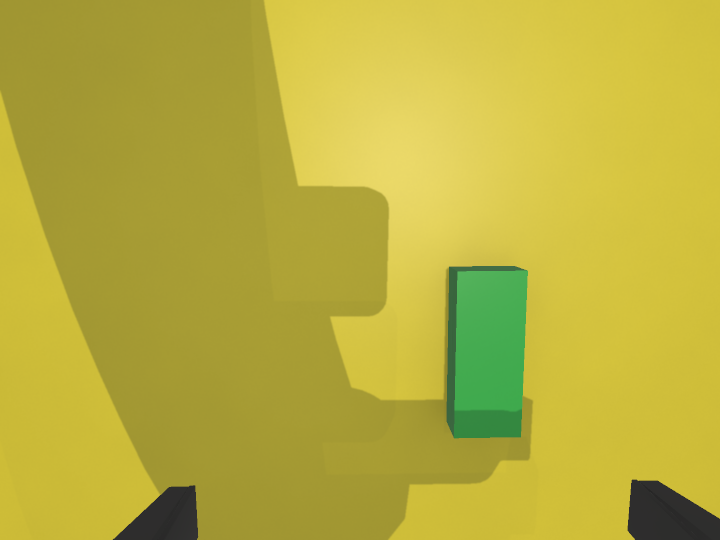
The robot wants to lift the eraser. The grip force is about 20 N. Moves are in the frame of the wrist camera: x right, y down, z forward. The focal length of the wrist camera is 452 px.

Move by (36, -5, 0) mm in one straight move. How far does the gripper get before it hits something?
All the way

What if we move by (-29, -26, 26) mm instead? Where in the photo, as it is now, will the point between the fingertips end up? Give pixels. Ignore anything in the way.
(299, 366)

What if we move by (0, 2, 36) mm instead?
(400, 451)

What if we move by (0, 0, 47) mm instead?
(397, 431)

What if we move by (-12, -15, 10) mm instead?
(359, 424)

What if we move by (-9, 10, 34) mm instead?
(371, 480)

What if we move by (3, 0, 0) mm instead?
(429, 507)
